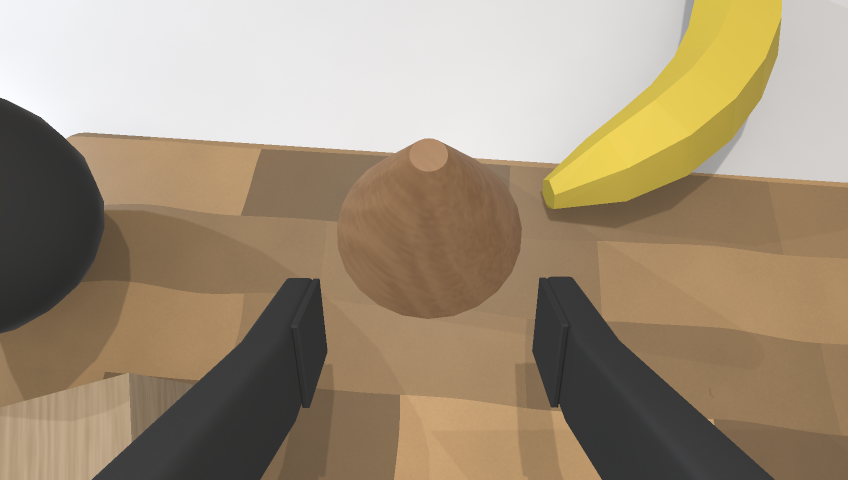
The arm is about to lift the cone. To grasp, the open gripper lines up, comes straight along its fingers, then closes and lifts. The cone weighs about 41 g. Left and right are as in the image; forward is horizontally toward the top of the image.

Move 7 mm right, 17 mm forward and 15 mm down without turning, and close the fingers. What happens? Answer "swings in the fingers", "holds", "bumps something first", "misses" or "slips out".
slips out
